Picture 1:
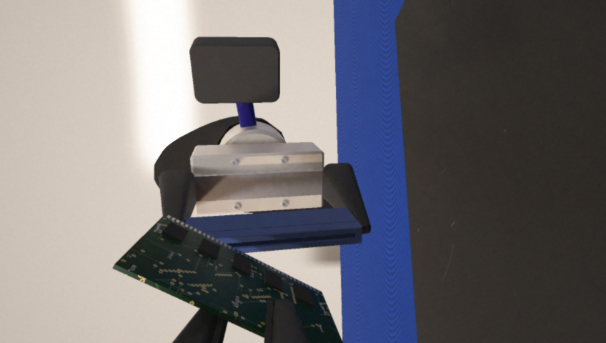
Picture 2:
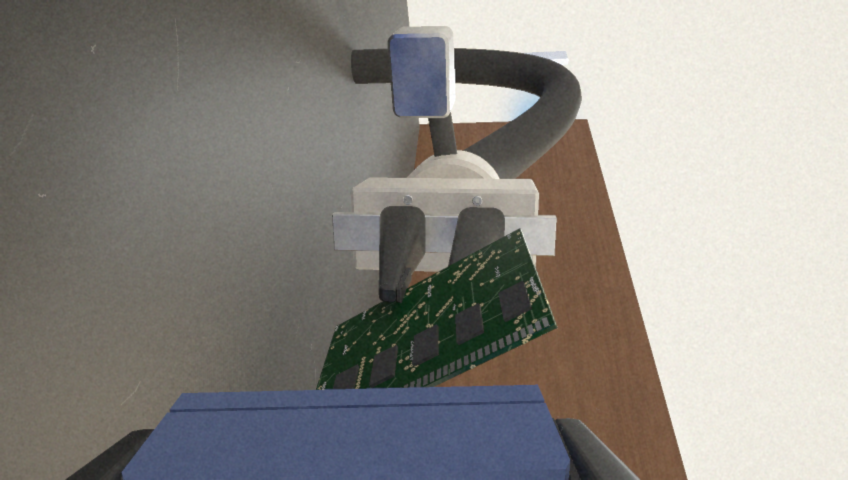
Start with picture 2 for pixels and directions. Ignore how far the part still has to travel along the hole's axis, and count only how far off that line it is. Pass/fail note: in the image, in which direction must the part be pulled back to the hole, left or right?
Left
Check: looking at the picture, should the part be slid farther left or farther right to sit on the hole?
Farther left
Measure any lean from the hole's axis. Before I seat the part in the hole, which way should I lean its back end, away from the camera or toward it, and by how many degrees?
Away from the camera, by 9 degrees.
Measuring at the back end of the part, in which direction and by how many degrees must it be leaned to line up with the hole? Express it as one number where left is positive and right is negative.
+2°
